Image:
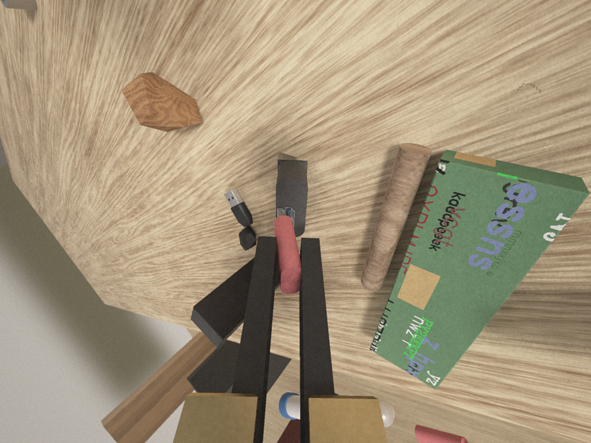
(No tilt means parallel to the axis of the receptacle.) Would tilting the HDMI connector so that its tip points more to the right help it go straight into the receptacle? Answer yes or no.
yes
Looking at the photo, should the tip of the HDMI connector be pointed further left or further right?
It should be pointed further right.
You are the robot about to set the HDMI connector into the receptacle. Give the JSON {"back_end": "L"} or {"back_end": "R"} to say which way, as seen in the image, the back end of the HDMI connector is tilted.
{"back_end": "R"}
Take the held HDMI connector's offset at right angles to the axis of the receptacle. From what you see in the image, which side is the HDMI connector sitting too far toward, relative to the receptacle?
The left
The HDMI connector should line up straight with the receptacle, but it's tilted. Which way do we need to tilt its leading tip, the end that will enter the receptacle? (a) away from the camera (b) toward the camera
a
